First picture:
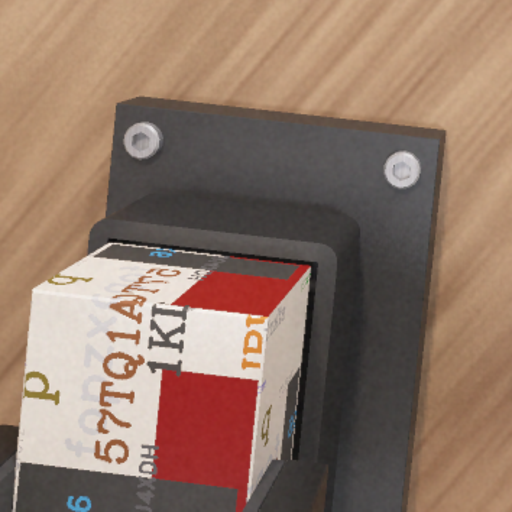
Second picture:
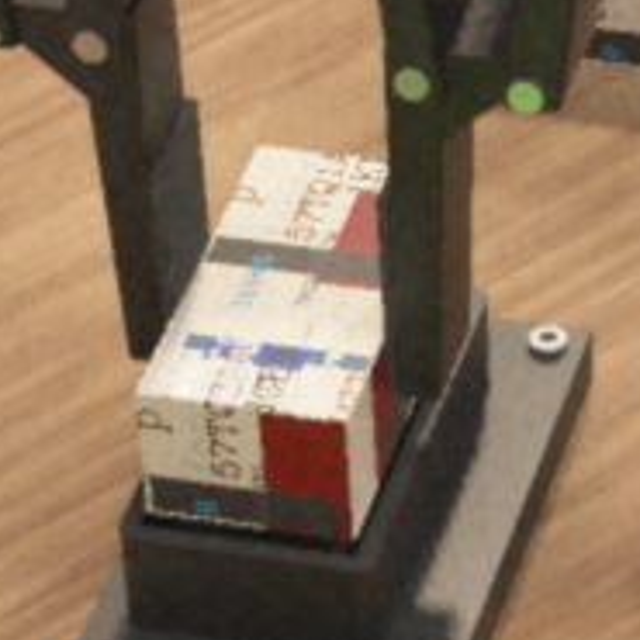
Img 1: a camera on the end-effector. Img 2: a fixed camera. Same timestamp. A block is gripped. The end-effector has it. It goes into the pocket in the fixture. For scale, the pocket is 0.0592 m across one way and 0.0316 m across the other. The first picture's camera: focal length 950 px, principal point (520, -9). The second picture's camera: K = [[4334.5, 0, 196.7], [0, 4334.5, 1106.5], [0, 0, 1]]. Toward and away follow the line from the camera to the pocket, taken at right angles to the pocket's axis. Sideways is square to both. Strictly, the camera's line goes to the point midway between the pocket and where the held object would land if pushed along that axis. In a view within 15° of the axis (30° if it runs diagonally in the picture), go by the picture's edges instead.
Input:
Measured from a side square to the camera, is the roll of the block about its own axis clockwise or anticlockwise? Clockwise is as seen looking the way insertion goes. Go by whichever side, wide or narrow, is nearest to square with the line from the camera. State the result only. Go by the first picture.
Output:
Anticlockwise
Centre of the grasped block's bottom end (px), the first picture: (191, 447)
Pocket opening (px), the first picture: (193, 447)
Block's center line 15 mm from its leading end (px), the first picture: (148, 503)
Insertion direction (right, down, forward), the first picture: [0.03, -0.02, 1.00]
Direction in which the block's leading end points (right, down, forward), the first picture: [0.04, -0.02, 1.00]
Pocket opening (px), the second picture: (307, 408)
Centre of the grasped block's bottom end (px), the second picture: (309, 399)
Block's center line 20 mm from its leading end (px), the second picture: (300, 285)
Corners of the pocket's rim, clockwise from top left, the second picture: (261, 269), (468, 296), (356, 557), (138, 525)
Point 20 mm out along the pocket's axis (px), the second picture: (298, 294)
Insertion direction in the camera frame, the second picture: [0.08, 0.67, 0.74]
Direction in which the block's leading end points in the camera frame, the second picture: [0.08, 0.67, 0.74]
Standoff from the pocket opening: 1.1 mm
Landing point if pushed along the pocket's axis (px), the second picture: (309, 405)
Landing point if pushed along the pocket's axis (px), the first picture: (194, 443)
